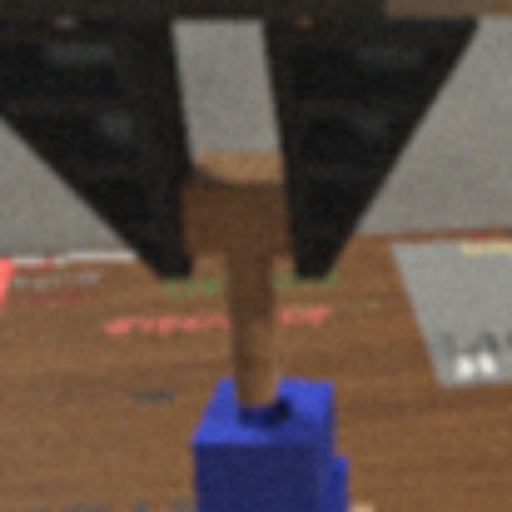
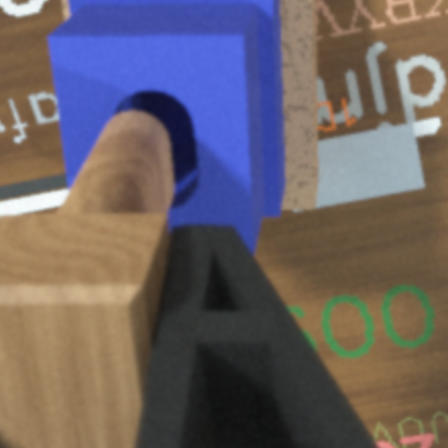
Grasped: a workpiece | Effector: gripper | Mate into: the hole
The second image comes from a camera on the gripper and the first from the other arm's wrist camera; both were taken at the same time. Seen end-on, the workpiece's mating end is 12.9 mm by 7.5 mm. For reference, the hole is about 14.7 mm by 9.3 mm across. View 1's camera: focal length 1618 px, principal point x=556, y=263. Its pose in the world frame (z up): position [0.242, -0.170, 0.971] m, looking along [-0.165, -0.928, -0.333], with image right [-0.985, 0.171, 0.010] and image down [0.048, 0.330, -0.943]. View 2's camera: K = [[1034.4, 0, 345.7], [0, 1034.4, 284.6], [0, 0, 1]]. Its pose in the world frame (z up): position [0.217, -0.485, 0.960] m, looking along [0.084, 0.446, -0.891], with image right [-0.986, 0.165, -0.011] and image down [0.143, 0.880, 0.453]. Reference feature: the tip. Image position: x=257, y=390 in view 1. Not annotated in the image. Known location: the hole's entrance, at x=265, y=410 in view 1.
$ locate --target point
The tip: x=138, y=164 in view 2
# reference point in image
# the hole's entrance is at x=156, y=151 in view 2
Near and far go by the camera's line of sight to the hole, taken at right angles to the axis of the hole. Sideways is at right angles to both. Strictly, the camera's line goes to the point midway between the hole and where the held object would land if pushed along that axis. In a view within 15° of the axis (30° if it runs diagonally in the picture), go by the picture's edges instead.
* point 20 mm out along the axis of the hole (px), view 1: x=260, y=310
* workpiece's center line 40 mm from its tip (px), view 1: x=244, y=186
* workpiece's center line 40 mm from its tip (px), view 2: x=48, y=365
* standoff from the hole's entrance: 4.2 mm
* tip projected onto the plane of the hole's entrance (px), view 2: x=145, y=152
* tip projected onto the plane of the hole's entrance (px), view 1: x=258, y=410
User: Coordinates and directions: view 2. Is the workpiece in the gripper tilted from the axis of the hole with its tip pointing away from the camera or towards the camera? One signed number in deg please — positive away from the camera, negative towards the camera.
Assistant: -3
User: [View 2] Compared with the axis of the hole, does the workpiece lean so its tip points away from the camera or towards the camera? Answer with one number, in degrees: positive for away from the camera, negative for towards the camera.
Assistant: -3
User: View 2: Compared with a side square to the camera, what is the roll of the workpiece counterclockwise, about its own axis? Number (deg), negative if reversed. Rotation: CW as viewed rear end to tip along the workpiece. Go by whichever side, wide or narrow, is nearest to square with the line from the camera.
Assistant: 28
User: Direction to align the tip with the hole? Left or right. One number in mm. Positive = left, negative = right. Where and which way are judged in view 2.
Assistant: -1.0
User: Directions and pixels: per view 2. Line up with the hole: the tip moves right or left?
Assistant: right
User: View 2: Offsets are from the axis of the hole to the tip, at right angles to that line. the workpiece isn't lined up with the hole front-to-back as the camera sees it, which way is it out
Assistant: back, away from the camera
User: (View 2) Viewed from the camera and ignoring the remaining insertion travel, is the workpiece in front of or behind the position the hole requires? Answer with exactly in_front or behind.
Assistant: behind
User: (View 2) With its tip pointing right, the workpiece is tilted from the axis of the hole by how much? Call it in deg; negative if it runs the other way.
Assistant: -2
